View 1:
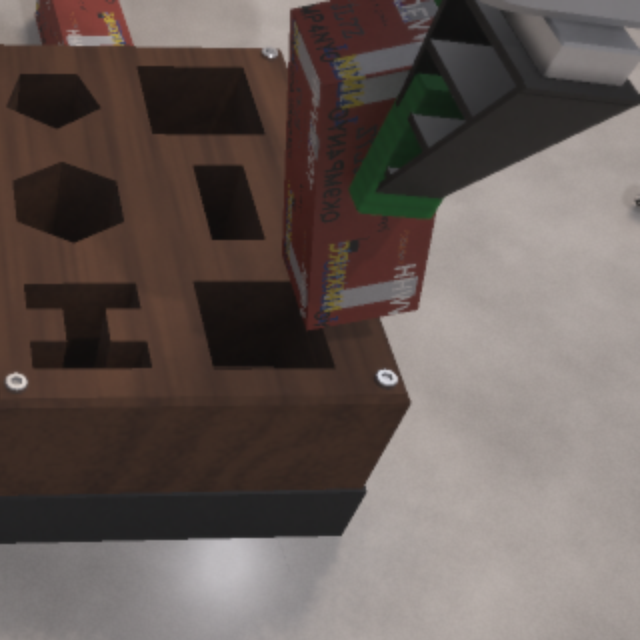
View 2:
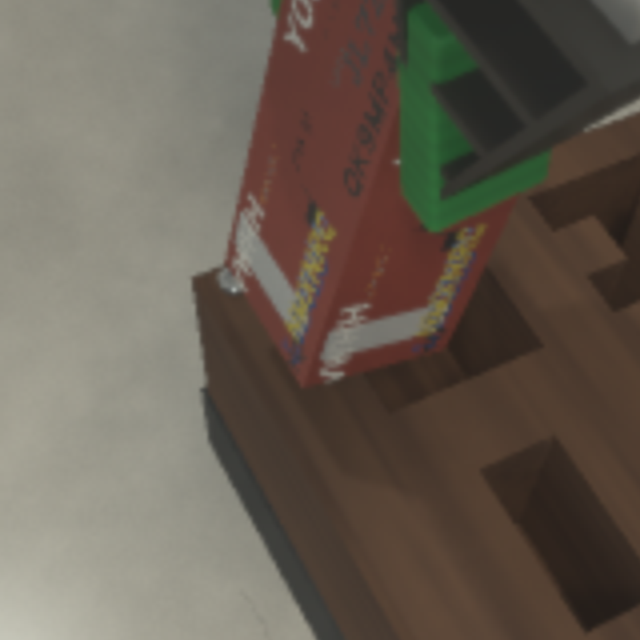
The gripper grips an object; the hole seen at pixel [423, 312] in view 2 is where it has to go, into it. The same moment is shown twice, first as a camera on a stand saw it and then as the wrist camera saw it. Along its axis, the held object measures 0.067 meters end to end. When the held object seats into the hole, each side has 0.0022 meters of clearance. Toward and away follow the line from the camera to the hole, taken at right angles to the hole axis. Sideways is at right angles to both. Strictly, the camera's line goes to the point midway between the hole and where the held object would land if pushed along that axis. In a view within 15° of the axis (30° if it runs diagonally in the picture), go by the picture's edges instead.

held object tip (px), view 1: (347, 282)
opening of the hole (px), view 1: (262, 323)
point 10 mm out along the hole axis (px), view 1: (273, 294)
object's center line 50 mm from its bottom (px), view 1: (366, 105)
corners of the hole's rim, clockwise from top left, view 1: (192, 281), (307, 280), (335, 368), (213, 369)
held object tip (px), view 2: (335, 307)
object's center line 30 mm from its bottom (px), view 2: (390, 147)
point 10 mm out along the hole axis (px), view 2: (430, 273)
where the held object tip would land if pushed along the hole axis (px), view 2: (333, 355)
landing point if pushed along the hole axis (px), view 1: (331, 319)
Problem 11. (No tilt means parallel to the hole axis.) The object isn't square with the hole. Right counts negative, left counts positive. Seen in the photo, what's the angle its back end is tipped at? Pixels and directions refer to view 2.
-11°
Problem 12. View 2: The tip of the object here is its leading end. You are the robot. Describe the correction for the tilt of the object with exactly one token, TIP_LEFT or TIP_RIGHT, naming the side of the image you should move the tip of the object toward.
TIP_RIGHT
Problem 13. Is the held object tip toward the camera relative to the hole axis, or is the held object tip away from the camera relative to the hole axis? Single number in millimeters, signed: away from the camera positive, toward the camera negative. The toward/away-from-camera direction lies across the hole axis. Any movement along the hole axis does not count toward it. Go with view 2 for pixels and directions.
-10.7
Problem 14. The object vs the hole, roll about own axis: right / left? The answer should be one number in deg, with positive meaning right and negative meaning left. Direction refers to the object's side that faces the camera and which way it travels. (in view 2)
1
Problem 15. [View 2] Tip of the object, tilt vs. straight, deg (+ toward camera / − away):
9°
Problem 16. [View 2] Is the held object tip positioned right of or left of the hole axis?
left
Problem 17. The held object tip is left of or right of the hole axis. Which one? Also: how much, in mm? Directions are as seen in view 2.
left, 14.1 mm
